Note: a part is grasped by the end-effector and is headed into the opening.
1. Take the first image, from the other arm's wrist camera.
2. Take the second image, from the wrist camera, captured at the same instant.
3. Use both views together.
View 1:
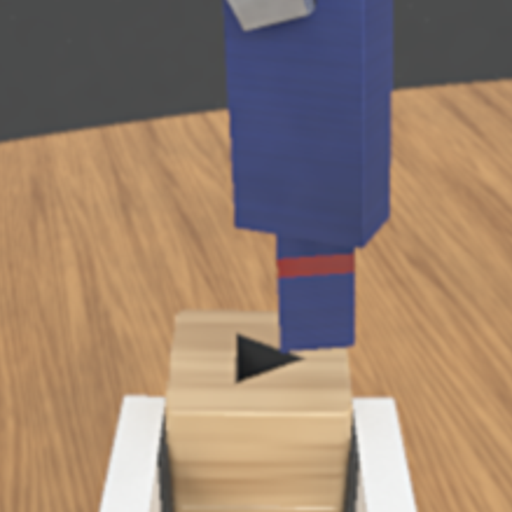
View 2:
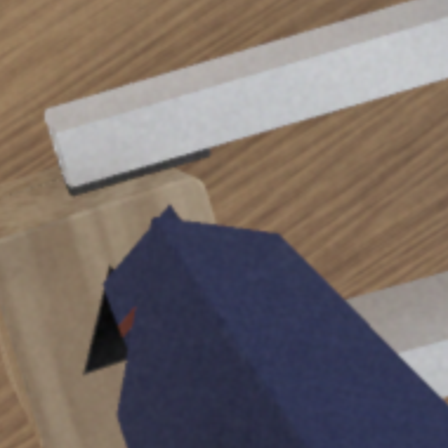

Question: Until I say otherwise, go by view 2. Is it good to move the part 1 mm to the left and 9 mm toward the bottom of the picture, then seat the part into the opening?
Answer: Not yet. Tilt the part's back end 6° to the right and 5° toward the top of the picture, pivoting on its tip. Twist it 25° anticlockwise, as seen from its back end. Then make that move, and push it straight in.
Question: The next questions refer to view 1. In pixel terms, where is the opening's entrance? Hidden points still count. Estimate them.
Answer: (259, 358)
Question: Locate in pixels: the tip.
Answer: (314, 339)
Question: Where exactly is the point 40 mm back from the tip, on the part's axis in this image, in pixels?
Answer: (310, 82)
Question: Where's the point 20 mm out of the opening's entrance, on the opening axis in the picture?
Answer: (260, 251)
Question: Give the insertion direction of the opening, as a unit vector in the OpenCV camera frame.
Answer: [-0.04, 0.79, 0.61]
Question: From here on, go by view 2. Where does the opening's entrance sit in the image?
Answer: (127, 326)
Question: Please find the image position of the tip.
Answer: (158, 260)
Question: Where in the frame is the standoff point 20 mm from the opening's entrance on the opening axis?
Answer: (182, 386)
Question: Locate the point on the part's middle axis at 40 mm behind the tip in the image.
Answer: (259, 435)
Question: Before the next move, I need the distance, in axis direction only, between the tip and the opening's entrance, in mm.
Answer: 7 mm
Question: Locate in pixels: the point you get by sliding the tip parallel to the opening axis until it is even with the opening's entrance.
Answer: (140, 246)
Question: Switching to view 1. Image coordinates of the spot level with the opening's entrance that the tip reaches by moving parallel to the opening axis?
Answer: (312, 374)
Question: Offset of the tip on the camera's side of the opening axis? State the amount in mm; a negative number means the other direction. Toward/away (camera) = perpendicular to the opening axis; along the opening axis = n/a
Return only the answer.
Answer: 4
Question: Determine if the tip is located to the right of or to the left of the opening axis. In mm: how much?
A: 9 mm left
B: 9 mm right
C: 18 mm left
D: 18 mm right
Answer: B
